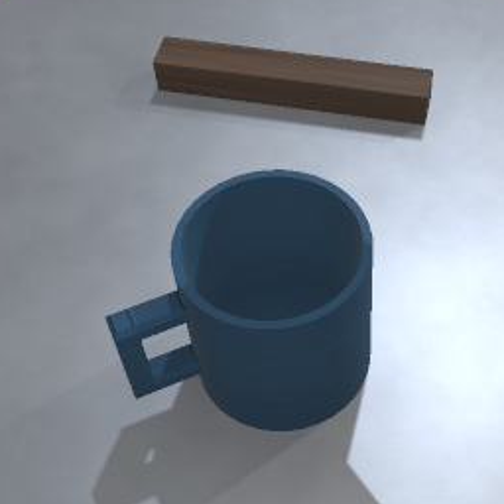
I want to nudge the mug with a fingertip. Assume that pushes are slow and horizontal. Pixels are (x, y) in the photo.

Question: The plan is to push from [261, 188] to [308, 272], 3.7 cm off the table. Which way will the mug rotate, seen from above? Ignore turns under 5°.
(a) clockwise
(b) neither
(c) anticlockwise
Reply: a
